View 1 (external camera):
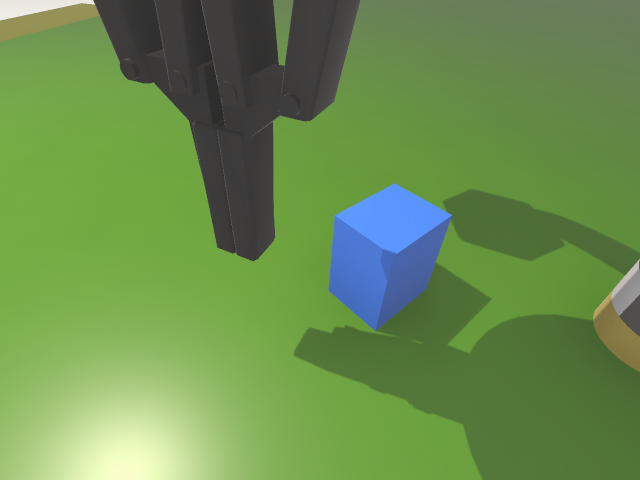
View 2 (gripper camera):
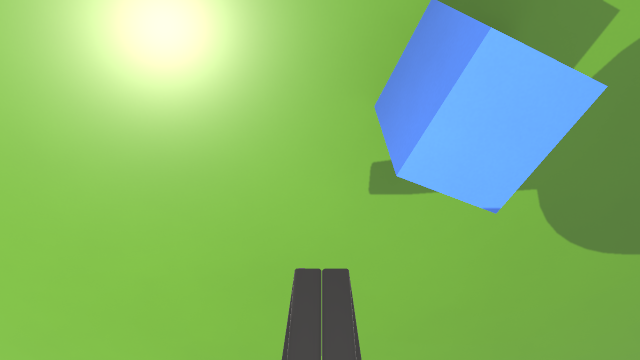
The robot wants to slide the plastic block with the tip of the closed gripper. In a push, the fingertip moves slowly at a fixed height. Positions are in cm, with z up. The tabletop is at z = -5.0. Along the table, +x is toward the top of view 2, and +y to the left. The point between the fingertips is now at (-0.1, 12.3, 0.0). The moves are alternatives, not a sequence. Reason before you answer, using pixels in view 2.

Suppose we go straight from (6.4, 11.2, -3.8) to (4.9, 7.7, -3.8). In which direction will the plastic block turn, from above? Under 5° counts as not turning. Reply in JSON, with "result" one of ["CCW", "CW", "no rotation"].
Center of mass: (462, 98)
Path: (361, 10) to (479, 66)
Looking along the push, its line passes 0.8 cm left of the center of mass.
Pushing on the left turns it clockwise.
Answer: {"result": "CW"}

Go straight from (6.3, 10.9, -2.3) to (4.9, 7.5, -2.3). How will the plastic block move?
Center of mass: (462, 98)
Path: (378, 25) to (503, 84)
Looking along the push, its line passes 0.8 cm left of the center of mass.
Pushing on the left turns it clockwise.
Answer: It slides, and turns clockwise by about 55° (seen from above).
